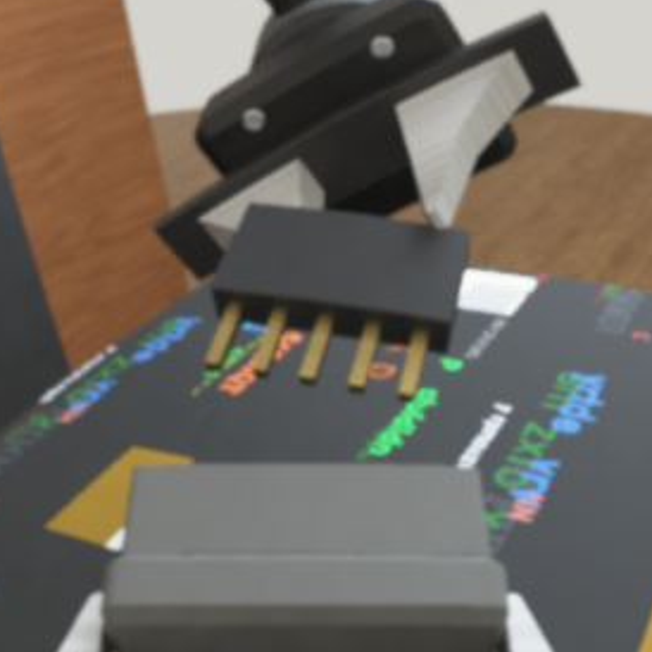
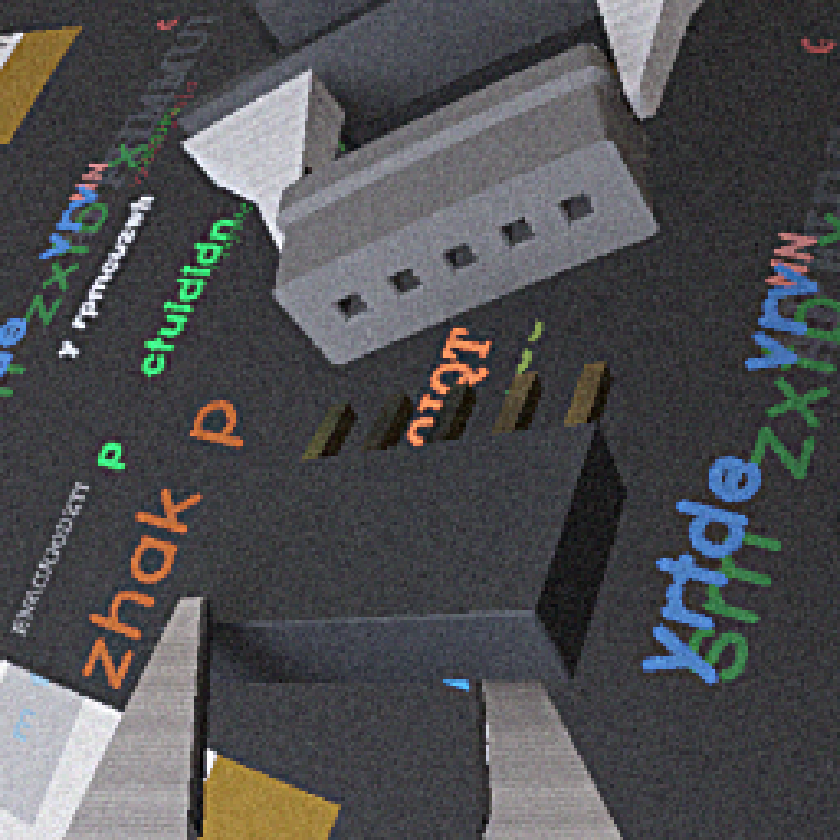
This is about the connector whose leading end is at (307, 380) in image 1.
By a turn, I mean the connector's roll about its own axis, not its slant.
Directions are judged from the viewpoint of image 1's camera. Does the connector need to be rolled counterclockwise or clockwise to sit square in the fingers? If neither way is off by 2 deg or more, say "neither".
counterclockwise
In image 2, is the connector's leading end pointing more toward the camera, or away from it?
away
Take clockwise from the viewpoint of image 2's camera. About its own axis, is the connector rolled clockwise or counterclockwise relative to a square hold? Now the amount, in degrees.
counterclockwise, 29.8 deg
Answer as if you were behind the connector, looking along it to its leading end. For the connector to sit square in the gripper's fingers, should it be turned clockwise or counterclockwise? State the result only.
clockwise
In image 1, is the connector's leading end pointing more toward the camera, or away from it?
toward
